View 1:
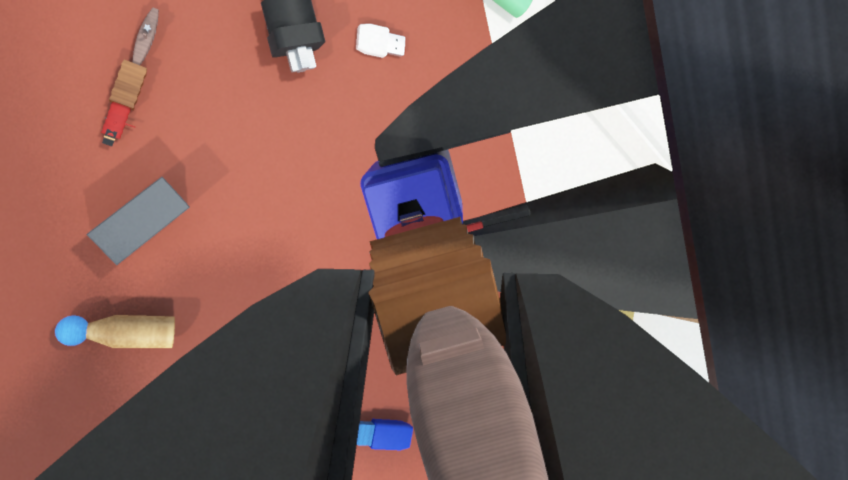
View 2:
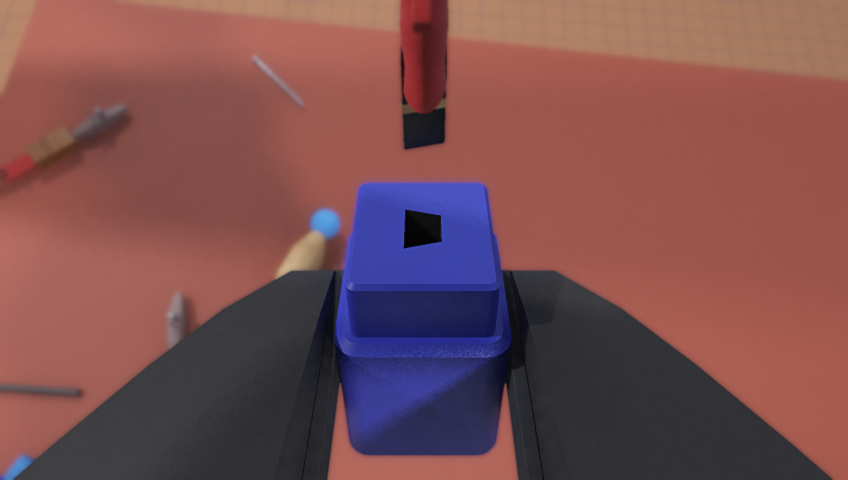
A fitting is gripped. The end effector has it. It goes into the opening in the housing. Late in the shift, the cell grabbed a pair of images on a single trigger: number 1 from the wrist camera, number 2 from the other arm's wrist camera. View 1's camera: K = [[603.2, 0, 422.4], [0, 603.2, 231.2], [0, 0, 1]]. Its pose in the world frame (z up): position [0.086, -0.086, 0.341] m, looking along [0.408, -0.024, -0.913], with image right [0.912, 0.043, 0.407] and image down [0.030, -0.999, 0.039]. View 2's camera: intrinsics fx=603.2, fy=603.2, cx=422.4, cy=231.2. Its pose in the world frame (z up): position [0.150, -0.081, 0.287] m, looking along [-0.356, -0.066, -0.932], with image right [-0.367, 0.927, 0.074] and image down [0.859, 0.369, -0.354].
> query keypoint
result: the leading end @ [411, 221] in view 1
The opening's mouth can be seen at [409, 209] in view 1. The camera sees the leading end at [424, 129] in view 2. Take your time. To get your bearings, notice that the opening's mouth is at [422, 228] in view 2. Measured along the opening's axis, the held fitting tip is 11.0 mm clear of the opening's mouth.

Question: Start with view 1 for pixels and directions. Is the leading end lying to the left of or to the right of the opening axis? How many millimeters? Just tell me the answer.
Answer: 1 mm right
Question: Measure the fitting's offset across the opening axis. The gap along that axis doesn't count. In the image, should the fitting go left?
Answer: Yes
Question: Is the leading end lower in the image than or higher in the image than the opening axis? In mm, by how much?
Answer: 0 mm
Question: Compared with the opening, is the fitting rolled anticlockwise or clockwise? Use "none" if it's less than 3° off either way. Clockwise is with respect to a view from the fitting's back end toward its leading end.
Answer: none
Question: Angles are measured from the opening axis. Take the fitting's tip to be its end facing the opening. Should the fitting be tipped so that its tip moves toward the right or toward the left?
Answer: Its tip should move toward the right.
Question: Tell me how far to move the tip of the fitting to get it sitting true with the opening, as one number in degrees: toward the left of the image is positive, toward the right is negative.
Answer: -8°
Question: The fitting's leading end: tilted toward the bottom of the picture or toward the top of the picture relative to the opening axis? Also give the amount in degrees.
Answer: 2° down
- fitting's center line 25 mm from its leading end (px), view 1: [424, 263]
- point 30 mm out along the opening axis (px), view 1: [393, 258]
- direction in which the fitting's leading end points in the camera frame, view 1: [-0.08, -0.23, 0.97]
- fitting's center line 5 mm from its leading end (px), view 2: [424, 73]
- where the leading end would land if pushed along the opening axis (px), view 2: [424, 237]
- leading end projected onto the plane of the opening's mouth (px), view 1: [415, 207]
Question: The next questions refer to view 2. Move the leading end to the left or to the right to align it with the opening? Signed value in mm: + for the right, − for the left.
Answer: 0
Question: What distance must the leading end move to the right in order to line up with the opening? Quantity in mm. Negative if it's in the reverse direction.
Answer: 0
